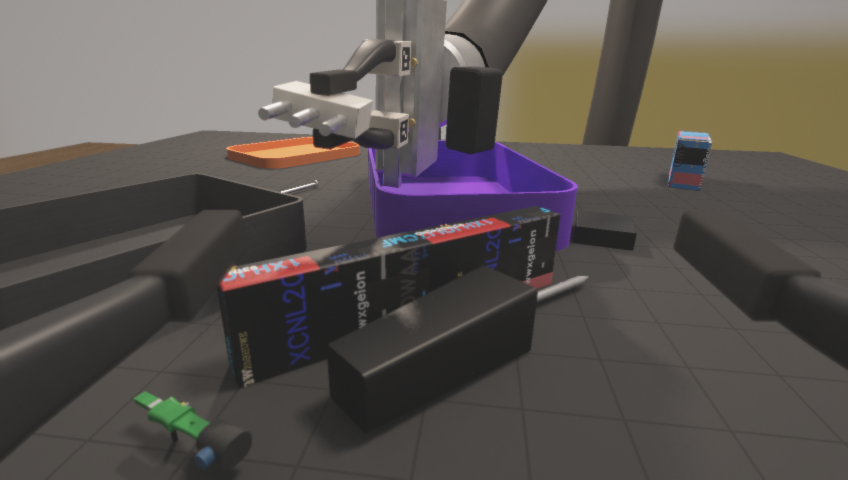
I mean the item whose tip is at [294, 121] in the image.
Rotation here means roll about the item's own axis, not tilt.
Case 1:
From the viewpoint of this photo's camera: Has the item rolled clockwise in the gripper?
Yes
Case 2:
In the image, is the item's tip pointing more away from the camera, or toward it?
Toward
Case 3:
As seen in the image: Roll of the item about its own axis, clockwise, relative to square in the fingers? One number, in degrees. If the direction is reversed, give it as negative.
10
